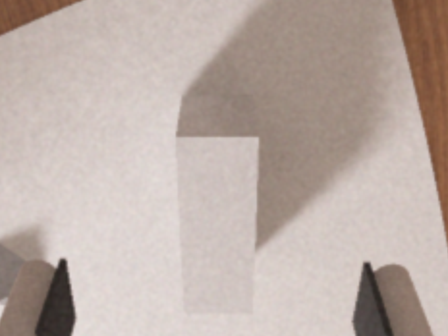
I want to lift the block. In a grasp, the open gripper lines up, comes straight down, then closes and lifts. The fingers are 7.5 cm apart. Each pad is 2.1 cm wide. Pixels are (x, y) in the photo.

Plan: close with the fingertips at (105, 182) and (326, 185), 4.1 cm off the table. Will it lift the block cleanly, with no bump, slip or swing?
No
